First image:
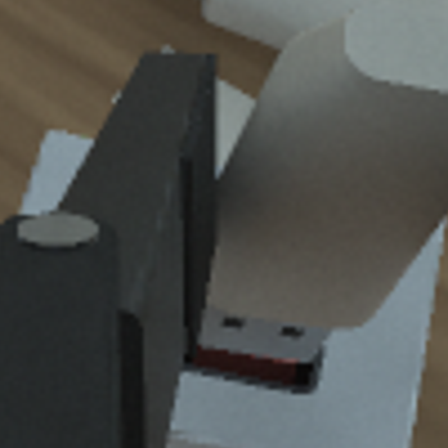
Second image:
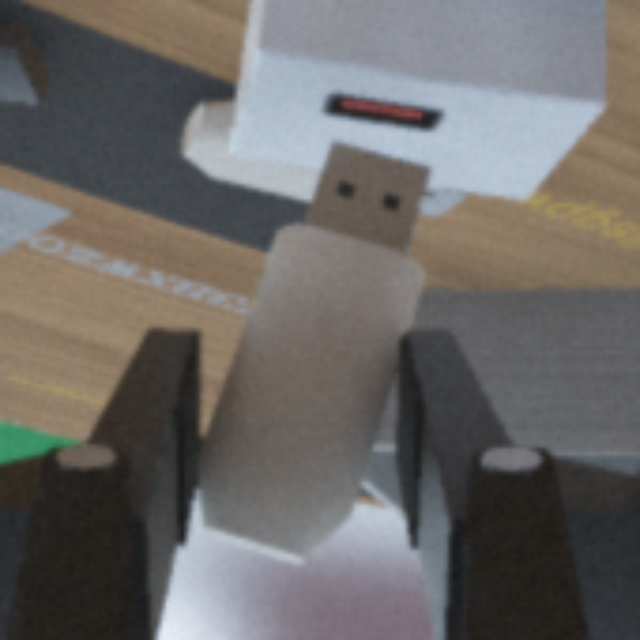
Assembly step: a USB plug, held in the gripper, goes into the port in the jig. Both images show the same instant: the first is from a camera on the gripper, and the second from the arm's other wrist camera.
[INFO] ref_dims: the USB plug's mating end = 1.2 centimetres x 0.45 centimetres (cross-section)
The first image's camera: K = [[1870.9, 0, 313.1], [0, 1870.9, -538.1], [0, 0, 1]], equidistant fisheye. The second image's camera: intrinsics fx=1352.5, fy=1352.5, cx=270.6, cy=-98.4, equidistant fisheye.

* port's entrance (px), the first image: (245, 352)
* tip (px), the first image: (246, 332)
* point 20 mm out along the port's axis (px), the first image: (262, 243)
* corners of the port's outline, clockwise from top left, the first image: (184, 314), (318, 341), (308, 389), (172, 361)
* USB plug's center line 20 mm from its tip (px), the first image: (310, 229)
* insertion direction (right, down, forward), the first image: [-0.10, 0.82, 0.56]
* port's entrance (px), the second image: (382, 112)
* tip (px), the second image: (381, 160)
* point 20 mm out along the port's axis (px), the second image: (367, 271)
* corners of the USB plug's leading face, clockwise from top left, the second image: (332, 138), (433, 166), (429, 182), (330, 154)
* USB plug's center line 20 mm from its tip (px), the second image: (330, 317)
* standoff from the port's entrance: 0.0069 m
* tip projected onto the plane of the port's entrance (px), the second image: (386, 106)
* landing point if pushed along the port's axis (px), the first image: (241, 367)
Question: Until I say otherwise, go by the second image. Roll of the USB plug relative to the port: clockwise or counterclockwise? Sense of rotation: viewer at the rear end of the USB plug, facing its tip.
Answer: counterclockwise
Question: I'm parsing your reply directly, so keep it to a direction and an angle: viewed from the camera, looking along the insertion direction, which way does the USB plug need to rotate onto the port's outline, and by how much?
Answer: clockwise 9°
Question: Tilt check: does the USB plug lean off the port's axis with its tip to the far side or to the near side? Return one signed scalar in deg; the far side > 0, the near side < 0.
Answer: +2
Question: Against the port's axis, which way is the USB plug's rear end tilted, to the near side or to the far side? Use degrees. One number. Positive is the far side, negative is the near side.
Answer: -2
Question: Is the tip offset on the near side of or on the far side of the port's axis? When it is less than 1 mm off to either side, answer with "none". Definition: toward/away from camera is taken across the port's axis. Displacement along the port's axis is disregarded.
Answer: near side
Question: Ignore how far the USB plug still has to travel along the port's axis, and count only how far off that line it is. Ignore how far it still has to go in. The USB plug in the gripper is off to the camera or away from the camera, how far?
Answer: To the camera, 1.7 mm.
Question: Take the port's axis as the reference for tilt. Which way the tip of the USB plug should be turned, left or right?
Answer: It should be turned to the left.
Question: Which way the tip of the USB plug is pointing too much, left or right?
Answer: It points too much to the right.
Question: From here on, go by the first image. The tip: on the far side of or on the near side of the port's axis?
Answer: near side
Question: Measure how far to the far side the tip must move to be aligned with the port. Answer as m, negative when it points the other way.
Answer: +0.0017
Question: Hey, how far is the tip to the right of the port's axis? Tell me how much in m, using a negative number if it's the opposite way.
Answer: -0.0002
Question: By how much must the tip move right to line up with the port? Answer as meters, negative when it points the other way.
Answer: +0.0002
